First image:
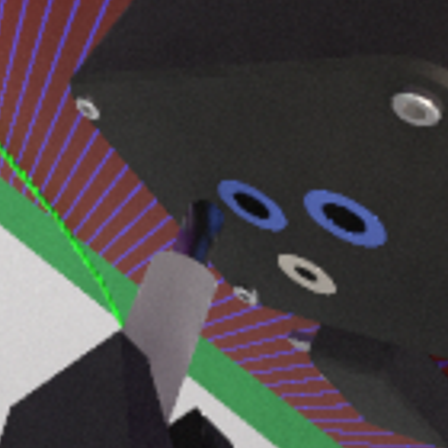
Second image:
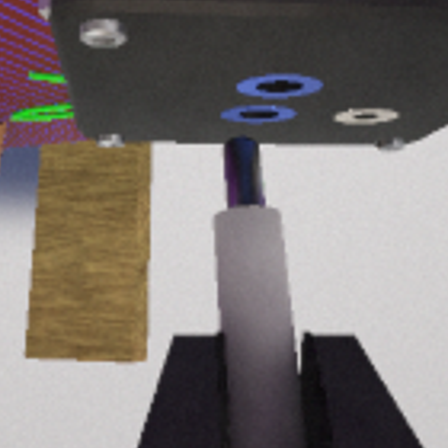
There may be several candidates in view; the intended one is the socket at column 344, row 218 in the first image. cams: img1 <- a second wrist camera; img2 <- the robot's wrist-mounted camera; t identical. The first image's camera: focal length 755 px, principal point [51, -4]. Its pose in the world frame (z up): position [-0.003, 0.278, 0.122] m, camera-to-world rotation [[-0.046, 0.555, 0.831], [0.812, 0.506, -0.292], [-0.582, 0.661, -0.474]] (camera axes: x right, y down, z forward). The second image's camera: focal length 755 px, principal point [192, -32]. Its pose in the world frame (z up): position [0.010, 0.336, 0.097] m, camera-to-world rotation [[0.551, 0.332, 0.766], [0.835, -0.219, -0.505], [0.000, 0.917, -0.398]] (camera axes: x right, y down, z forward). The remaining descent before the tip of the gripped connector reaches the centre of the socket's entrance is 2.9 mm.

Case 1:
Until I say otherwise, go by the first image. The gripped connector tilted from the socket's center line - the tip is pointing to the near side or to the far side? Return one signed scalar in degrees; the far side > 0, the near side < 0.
7.3

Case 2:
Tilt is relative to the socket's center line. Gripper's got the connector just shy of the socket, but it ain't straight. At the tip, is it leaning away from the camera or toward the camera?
Away
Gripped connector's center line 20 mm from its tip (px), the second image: [252, 284]

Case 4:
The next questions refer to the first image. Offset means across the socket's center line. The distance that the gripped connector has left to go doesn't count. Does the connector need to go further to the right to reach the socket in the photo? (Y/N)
Y

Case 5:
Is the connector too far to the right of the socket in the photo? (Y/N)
N
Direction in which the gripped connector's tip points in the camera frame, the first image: [0.45, -0.64, 0.62]
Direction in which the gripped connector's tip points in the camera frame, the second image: [-0.05, -0.82, 0.57]
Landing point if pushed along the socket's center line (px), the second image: [240, 122]
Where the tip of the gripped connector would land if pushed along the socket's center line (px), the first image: [217, 193]
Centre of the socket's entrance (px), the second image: [279, 86]

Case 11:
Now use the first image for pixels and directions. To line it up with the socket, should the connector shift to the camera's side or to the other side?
the camera's side

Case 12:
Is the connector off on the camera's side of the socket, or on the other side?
the other side
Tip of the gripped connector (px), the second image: [240, 141]

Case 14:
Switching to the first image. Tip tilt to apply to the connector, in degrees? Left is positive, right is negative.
-9.1°

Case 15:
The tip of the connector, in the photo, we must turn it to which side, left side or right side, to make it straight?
right
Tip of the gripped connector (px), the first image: [208, 208]
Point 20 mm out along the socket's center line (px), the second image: [287, 258]
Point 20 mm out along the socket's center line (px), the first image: [276, 355]

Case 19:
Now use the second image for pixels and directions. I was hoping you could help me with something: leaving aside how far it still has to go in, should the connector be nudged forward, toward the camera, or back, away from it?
forward

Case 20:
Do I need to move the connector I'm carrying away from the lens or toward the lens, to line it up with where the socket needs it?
I need to move it toward the lens.
